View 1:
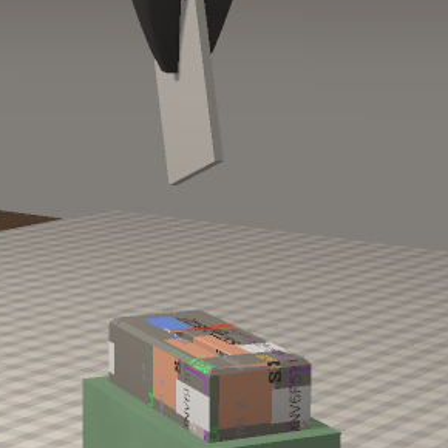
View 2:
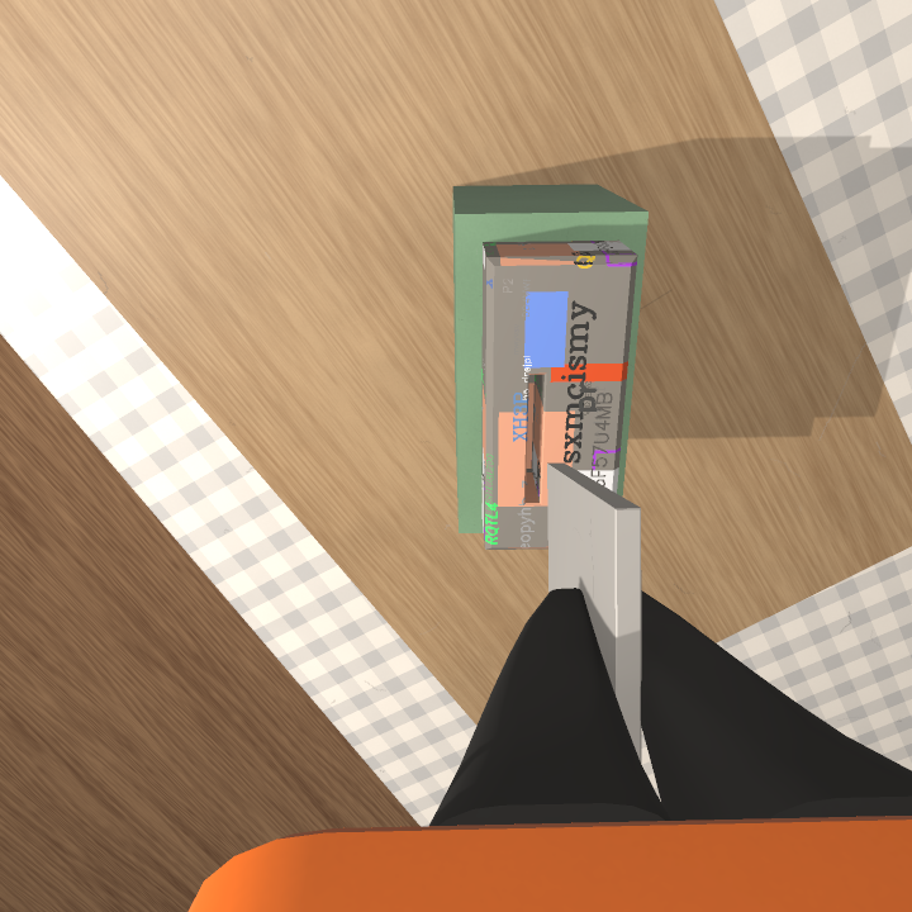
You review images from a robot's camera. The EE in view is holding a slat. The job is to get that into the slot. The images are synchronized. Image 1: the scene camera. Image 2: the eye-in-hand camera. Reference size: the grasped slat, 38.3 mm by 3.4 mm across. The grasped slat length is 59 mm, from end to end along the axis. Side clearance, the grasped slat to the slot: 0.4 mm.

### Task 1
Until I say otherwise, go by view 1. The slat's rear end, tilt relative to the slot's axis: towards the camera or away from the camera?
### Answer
Away
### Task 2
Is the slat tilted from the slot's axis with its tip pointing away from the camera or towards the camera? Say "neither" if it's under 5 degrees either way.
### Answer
Towards
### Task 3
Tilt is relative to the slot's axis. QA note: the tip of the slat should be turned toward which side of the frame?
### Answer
Left
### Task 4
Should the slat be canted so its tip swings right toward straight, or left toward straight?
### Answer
Left
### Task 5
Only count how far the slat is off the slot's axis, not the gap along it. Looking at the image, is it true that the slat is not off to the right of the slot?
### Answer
Yes
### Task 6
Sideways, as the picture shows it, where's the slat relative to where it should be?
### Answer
Too far left
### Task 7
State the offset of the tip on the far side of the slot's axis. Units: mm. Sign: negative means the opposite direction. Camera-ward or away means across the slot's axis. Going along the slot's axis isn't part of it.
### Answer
0
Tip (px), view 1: [195, 173]
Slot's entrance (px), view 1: [200, 342]
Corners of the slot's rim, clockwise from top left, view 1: [171, 331], [182, 330], [230, 354], [219, 355]
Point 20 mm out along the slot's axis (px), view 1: [200, 286]
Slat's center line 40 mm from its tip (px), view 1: [182, 61]
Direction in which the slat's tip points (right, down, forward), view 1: [0.13, 0.98, -0.16]
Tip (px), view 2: [556, 555]
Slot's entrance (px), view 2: [534, 441]
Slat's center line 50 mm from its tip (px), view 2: [613, 633]
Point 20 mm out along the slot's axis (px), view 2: [543, 473]
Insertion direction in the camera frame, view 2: [-0.01, -0.42, 0.91]
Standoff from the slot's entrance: 60 mm
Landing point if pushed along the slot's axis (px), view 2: [527, 439]
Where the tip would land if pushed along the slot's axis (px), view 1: [194, 342]
